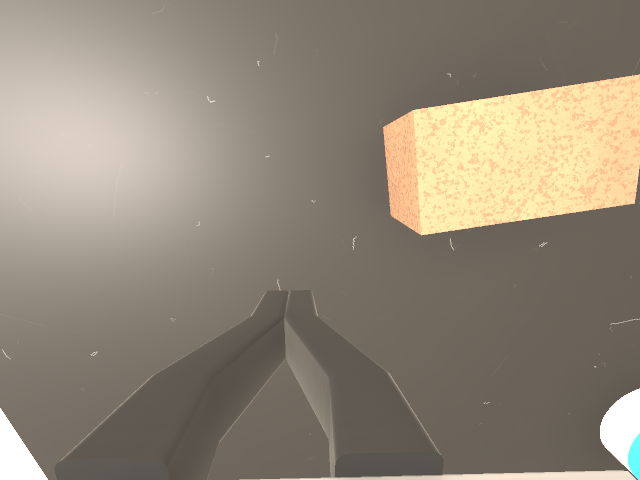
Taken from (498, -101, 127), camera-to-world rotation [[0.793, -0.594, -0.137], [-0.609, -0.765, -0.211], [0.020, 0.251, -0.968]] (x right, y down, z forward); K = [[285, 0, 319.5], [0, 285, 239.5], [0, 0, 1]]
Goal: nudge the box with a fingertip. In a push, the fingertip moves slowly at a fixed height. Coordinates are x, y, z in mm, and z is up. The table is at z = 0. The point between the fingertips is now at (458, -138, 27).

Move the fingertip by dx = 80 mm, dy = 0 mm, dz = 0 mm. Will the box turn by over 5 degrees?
No.

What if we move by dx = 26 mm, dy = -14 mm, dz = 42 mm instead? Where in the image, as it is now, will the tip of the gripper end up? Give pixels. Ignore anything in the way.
(394, 378)

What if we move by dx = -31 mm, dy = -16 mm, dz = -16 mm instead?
(261, 355)
